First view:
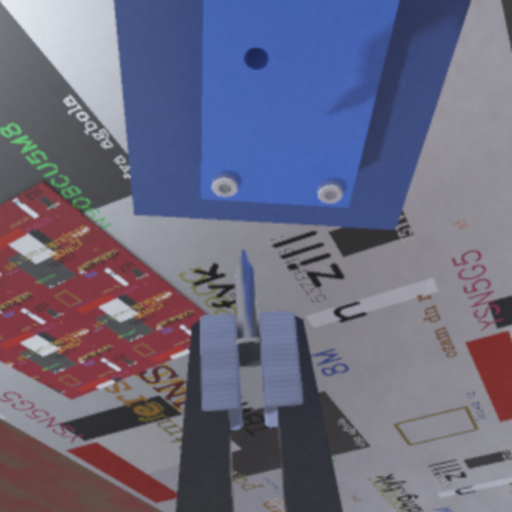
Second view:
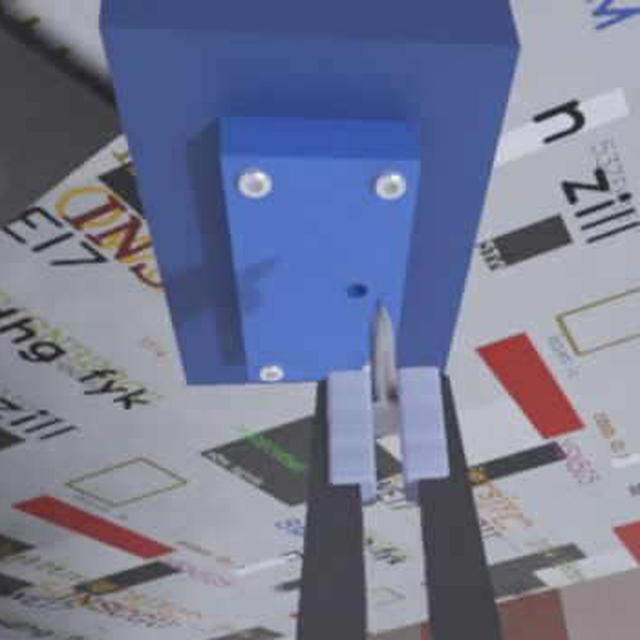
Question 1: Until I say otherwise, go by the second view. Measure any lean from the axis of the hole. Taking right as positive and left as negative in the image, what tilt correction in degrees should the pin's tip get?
-2.1°
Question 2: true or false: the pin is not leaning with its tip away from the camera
false
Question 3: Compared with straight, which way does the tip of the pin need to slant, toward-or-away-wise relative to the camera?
Toward the camera
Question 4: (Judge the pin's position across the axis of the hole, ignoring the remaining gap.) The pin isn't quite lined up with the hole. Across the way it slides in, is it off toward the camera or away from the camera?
toward
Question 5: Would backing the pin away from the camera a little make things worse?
No
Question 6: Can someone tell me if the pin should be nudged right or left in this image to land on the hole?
It should be nudged left.
